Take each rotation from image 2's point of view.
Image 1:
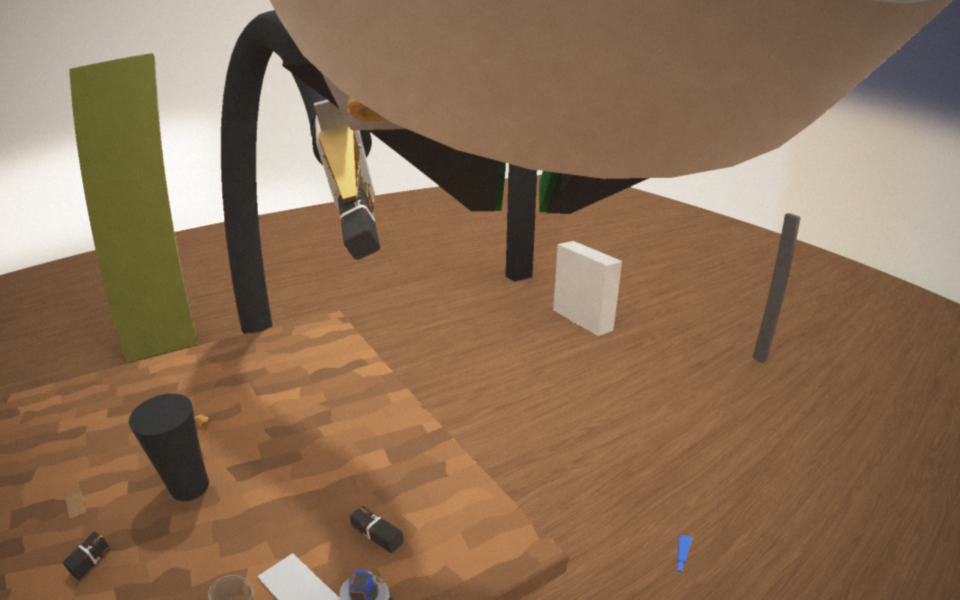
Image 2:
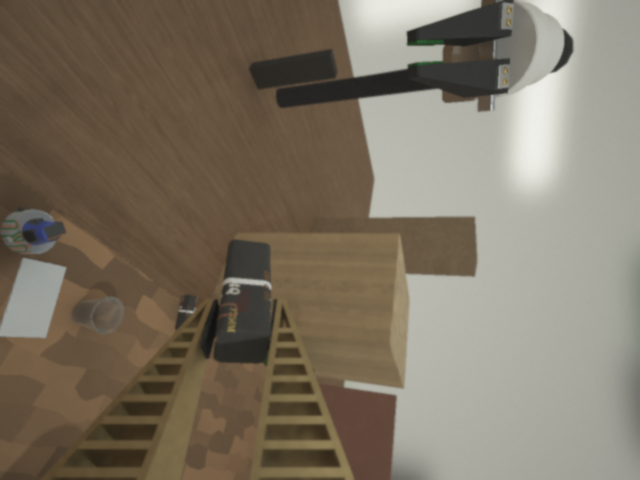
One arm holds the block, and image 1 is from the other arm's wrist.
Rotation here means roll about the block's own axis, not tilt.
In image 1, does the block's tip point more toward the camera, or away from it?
Toward
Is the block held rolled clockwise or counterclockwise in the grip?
Clockwise
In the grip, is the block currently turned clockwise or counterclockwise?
Clockwise
